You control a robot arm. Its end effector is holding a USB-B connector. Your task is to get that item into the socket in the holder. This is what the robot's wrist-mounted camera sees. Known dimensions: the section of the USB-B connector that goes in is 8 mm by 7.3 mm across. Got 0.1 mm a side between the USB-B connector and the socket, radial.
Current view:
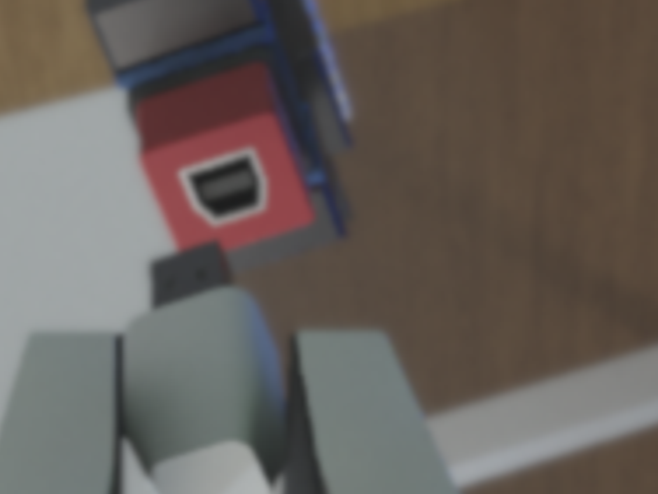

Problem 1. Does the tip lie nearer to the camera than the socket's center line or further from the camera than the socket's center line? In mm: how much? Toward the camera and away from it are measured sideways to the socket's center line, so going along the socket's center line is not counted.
Nearer, 2.1 mm
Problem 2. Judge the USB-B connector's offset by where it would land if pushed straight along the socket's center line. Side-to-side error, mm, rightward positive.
-4.7 mm
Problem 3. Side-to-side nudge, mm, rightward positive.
4.7 mm
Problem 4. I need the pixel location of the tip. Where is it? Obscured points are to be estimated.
[195, 274]
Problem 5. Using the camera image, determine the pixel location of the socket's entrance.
[227, 188]
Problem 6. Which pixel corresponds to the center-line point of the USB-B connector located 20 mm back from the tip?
[203, 397]
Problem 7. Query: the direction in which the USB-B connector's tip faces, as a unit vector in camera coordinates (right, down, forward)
[0.00, -0.39, 0.92]
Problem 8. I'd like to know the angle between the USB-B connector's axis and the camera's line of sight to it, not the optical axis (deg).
35.4 degrees
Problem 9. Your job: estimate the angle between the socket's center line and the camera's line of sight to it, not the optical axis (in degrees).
32.0 degrees
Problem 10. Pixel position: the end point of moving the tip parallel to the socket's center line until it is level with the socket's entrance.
[188, 177]
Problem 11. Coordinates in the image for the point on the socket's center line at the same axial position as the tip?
[239, 285]
